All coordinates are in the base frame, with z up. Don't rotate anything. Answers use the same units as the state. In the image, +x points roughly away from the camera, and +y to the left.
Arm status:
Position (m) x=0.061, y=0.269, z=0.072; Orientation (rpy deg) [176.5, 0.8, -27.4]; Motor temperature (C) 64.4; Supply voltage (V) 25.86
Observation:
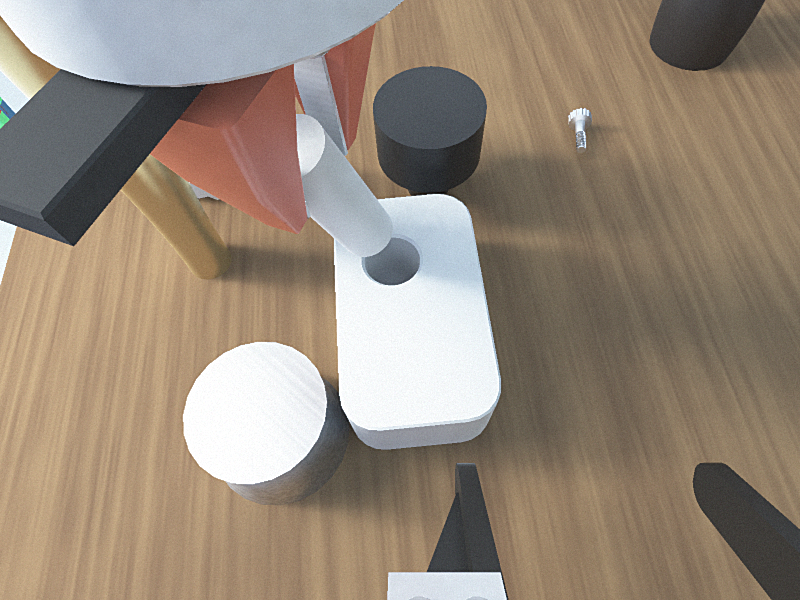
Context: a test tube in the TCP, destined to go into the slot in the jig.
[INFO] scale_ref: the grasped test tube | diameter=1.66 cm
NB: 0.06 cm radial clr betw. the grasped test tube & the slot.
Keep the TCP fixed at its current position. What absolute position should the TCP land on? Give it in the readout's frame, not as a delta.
x=0.061, y=0.269, z=0.072
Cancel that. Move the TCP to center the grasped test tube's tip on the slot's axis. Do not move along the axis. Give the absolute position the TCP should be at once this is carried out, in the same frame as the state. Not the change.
x=0.056, y=0.262, z=0.072
